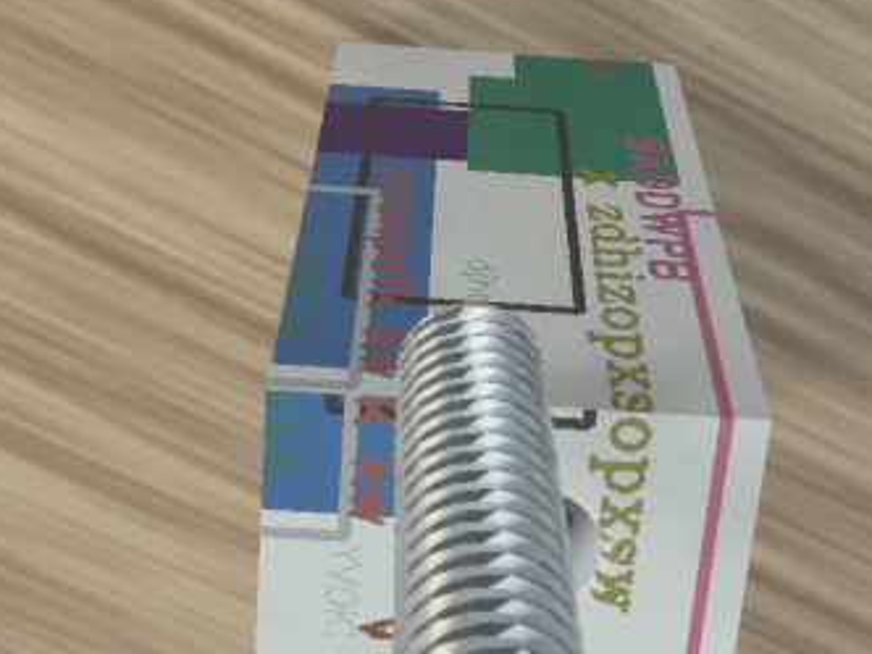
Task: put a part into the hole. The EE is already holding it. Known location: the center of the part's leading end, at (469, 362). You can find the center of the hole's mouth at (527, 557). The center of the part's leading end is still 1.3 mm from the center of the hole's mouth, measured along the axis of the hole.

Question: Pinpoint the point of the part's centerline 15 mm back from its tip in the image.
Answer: (477, 489)
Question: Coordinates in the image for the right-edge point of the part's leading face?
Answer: (541, 359)
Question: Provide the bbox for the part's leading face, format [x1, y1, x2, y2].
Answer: [398, 300, 541, 423]
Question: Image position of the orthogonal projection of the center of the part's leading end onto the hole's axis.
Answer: (527, 568)
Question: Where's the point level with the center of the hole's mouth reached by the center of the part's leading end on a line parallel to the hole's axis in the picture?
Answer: (469, 352)
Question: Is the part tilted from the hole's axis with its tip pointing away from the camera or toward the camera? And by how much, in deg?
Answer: 1 degree away
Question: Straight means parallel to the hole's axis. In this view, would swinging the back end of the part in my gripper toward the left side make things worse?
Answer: No
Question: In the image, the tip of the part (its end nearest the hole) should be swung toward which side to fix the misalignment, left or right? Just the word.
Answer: right
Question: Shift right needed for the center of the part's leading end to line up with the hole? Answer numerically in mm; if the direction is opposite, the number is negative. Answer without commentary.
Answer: 4.5
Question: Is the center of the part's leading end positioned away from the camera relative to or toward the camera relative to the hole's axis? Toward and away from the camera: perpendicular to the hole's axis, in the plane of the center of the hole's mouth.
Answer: Toward
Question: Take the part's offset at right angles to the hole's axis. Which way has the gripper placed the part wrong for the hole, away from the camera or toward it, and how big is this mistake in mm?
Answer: Toward the camera, 20.5 mm.
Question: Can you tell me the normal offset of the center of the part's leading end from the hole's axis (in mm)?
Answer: 21.0
